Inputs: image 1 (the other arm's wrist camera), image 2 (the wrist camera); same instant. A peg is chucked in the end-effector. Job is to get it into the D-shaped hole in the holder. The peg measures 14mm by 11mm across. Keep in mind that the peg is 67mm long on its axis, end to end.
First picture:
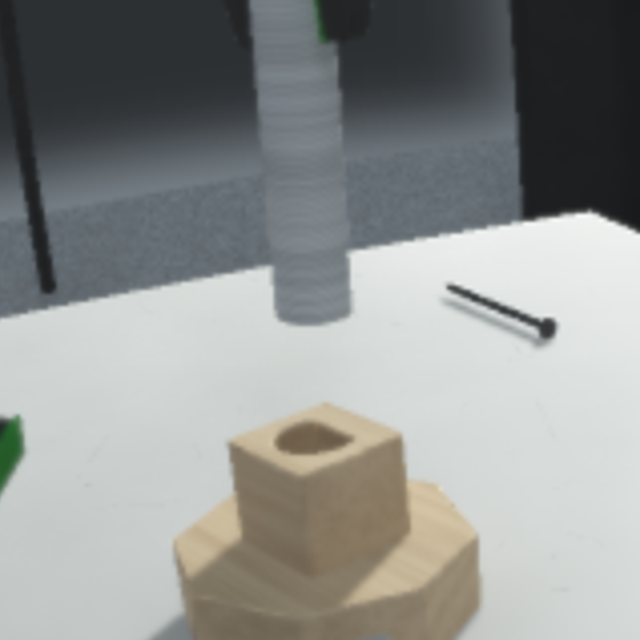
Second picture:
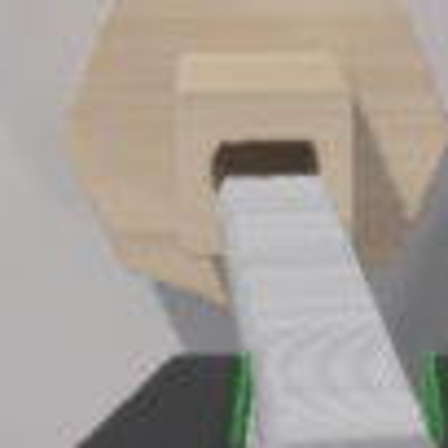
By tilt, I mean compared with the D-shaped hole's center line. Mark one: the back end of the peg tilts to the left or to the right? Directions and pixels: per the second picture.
right

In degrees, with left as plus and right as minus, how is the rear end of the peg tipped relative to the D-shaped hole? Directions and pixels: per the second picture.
-3°

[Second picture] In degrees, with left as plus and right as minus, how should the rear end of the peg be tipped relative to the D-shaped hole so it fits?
+3°

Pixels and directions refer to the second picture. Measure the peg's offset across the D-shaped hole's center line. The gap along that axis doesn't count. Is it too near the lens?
Yes

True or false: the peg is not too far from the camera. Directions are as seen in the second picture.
True
